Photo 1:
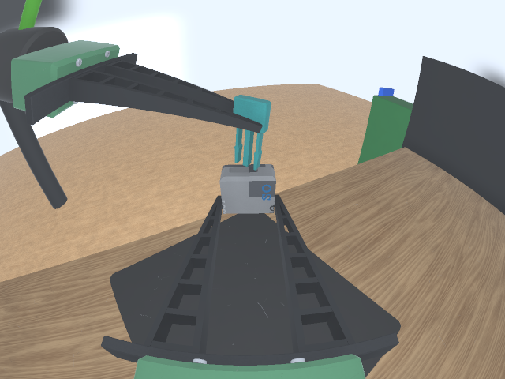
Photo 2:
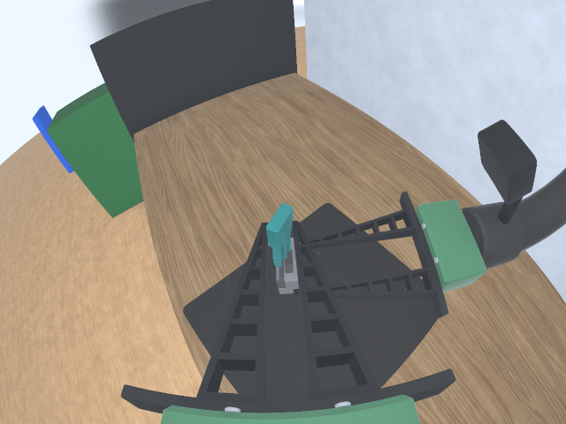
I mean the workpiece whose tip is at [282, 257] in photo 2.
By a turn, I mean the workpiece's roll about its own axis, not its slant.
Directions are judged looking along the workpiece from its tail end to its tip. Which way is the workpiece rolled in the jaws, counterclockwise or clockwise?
clockwise

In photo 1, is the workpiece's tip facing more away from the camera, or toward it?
away

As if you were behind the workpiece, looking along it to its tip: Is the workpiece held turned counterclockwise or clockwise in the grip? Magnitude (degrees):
clockwise, 28.7°

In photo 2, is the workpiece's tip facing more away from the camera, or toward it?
away
